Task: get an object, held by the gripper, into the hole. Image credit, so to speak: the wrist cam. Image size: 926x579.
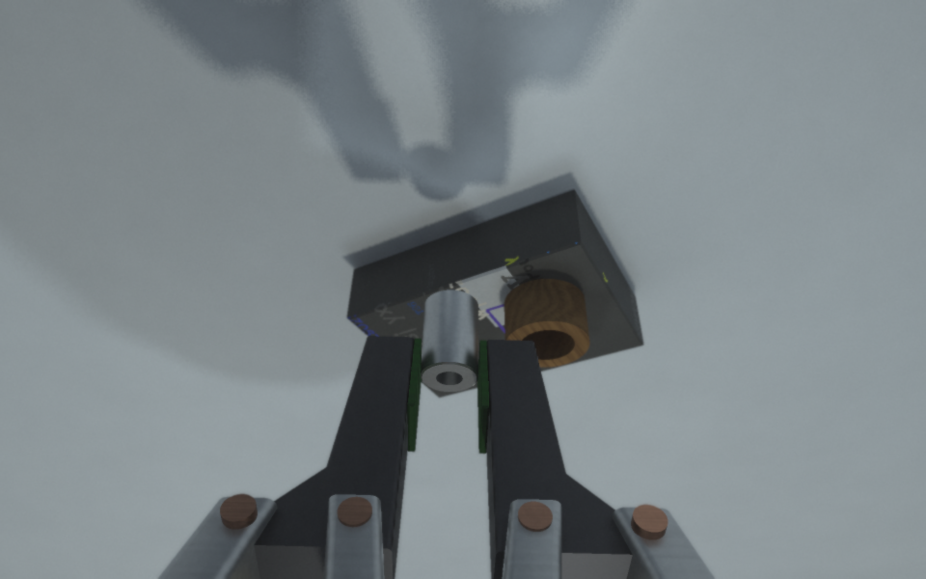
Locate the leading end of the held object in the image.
(451, 306)

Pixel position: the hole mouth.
(547, 345)

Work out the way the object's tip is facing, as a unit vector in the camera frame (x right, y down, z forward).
[0.01, -0.79, 0.61]

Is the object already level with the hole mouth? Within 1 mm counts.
yes

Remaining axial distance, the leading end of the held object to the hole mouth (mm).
0 mm

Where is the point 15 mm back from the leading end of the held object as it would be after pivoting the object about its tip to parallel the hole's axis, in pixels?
(449, 370)

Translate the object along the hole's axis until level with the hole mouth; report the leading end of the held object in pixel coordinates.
(451, 305)

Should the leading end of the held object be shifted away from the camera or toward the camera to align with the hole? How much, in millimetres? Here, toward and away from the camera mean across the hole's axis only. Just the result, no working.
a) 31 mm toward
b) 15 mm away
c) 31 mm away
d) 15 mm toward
b

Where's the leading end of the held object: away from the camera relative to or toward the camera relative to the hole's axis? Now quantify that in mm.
toward, 15 mm

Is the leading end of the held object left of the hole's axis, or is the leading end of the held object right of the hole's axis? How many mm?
left, 20 mm

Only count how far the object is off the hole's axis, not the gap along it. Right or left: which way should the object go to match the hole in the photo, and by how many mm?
Right, 20 mm
